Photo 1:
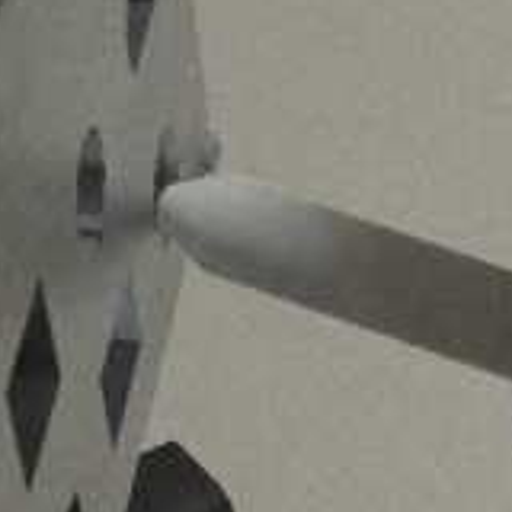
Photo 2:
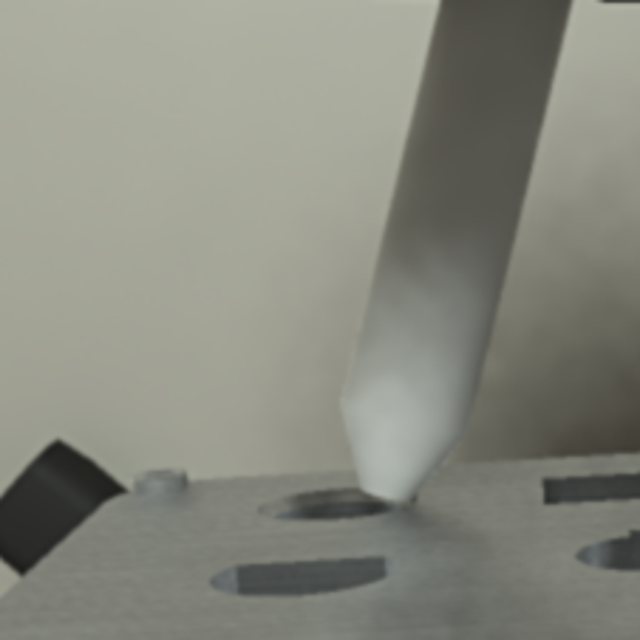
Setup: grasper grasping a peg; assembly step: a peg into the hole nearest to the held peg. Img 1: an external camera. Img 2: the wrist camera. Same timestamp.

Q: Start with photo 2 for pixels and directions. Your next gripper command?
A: Swing the peg's back end 17° left and 3° toward the camera, pivoting on its tip. Move the peg 4 mm left and 2 mm away from the camera. Then guide it straight in.
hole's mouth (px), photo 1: (166, 185)
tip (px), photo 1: (165, 203)
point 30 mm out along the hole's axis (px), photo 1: (454, 202)
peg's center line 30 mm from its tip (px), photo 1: (434, 298)
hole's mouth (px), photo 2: (338, 503)
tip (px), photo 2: (385, 494)
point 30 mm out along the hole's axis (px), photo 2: (315, 138)
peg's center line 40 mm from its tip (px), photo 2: (502, 18)
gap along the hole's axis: 1 mm
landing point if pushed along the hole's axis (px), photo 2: (386, 503)
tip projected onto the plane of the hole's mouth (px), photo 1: (158, 203)
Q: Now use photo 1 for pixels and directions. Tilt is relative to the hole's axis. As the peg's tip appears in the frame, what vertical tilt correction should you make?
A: Tip tilted down
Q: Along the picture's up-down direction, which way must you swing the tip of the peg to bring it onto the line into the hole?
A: Downward
